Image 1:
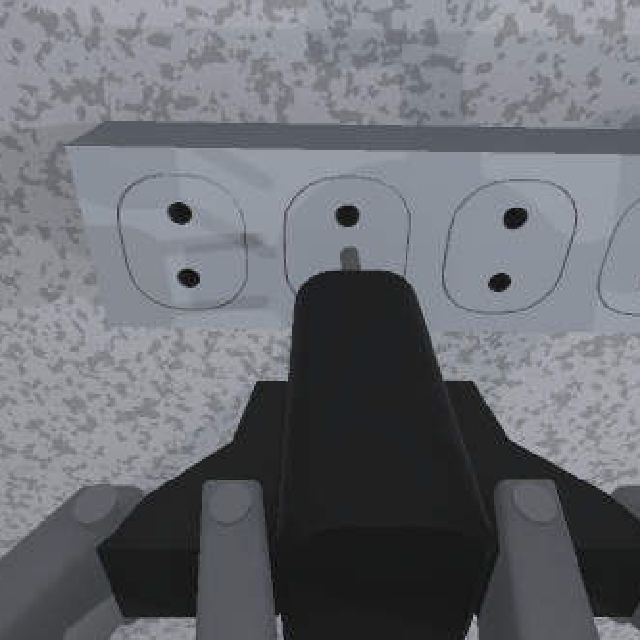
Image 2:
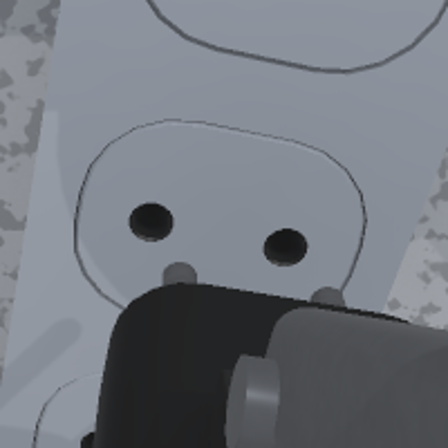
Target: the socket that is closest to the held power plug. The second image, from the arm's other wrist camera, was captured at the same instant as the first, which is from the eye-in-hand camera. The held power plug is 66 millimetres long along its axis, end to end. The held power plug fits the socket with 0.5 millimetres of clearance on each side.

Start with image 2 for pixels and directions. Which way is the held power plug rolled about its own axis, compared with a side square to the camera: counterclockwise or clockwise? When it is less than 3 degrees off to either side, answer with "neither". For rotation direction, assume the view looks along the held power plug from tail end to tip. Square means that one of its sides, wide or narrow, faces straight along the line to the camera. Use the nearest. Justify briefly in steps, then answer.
Across its tip, its midline runs from (163, 271) to (342, 301)
Square to the camera, that would run from (162, 298) to (345, 275)
So it's rolled about 20° clockwise
Answer: Clockwise

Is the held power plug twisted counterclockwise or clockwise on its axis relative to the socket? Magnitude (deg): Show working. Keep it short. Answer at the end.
Across its tip, its midline runs from (163, 271) to (342, 301)
Matched to the socket, that would run from (163, 270) to (341, 303)
So it's rolled about 1° counterclockwise
Answer: Counterclockwise, 1 degree

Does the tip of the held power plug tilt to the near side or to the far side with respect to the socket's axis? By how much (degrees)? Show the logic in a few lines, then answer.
Tip at (253, 287)
10 mm back along its center line: (259, 334)
If it were straight, that would be at (259, 334)
The difference has a component of 0.0 px to the far side
At about 6.99 px/mm, that's 0.0 / 6.99 = 0.0 mm
Its tail end leans asin(0.0 / 10) = 0° that way
Answer: 0 degrees

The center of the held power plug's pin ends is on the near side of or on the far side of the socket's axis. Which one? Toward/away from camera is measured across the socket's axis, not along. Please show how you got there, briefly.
Image 2: tip at (253, 287), socket at (218, 235)
Image 1: tip at (348, 288), socket at (346, 249)
Let g be the gap along the axis, d the offset away from image 2's camera, and s the offset to the right in image 2
s ≈ 3.8 mm
In image 2 it looks 6.8 mm out along the axis: 0.5 g + 0.86 d - 0.03 s = 6.8
In image 1 it looks -0.3 mm across the axis (right is positive): -0.98 d + 0.2 s = -0.3
Solving: g = 12.0 mm, d = 1.1 mm
Answer: Far side
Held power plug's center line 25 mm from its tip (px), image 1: (355, 362)
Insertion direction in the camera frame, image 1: [0.00, -0.47, 0.88]
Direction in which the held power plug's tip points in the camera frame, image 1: [0.00, -0.47, 0.88]
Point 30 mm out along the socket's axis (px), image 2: (229, 374)
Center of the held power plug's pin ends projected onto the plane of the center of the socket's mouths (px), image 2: (247, 239)
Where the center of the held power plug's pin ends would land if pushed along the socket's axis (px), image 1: (346, 262)
